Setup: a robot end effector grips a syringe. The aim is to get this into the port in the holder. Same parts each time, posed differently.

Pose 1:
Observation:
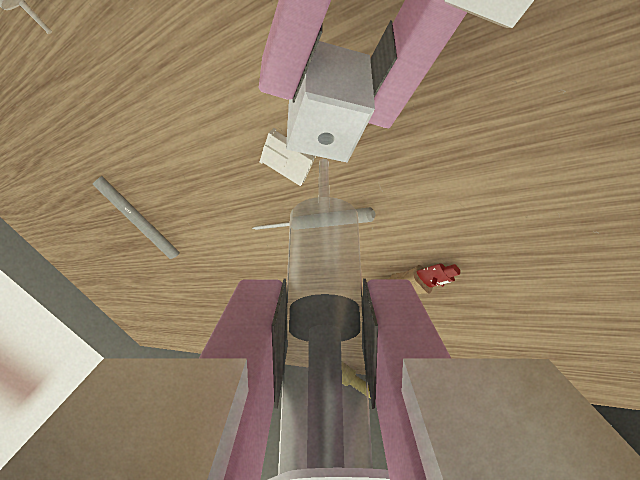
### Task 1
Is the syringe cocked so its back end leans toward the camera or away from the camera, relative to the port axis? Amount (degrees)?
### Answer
0 degrees

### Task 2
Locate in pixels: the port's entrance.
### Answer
(326, 138)

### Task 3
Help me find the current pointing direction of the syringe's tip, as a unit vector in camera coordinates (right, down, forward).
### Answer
[0.00, -0.84, 0.54]

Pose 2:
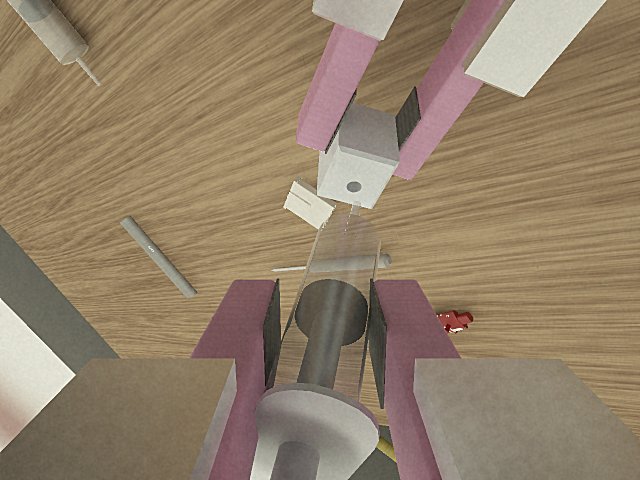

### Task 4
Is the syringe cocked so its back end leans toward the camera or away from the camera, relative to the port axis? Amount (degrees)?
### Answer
Toward, 15 degrees

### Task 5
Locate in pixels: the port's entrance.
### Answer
(354, 186)

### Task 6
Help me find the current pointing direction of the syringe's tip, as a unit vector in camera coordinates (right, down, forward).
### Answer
[0.19, -0.58, 0.79]

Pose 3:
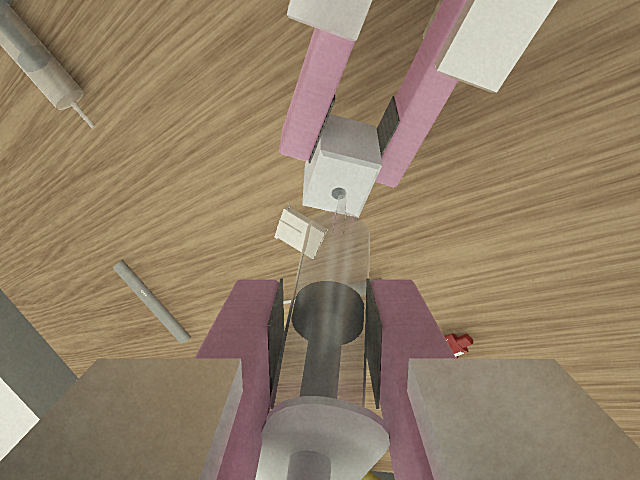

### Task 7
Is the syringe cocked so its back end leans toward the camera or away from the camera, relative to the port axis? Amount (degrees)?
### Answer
Toward, 5 degrees

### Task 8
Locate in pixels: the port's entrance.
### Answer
(338, 193)

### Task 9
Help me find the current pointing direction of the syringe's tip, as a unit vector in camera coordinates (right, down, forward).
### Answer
[0.11, -0.62, 0.78]

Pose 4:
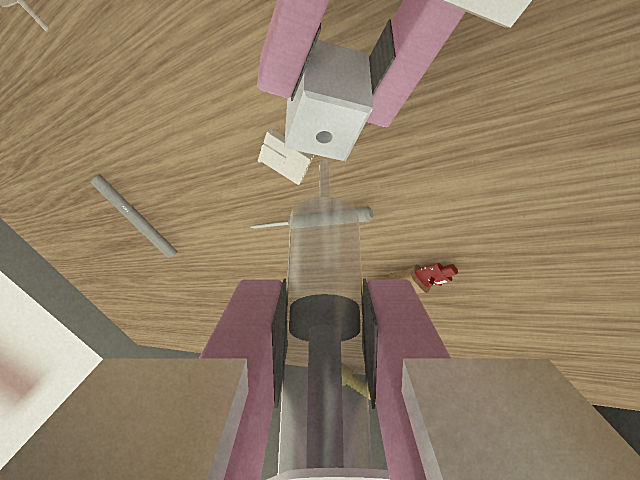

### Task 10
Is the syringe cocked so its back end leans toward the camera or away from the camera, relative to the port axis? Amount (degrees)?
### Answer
0 degrees

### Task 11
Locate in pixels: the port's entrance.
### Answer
(324, 137)

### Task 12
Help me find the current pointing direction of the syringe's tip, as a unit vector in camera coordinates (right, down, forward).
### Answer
[0.00, -0.84, 0.54]

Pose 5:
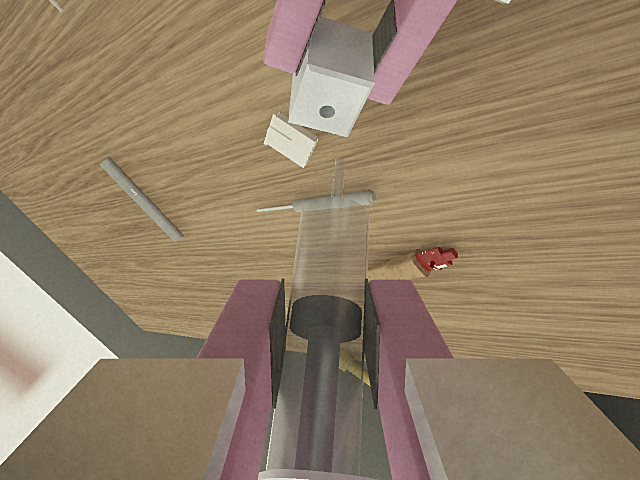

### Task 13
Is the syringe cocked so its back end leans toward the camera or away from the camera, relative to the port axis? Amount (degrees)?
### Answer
Away, 1 degree

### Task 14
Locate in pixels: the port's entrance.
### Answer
(327, 111)

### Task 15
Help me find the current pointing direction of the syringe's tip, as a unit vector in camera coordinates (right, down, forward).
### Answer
[0.09, -0.85, 0.52]
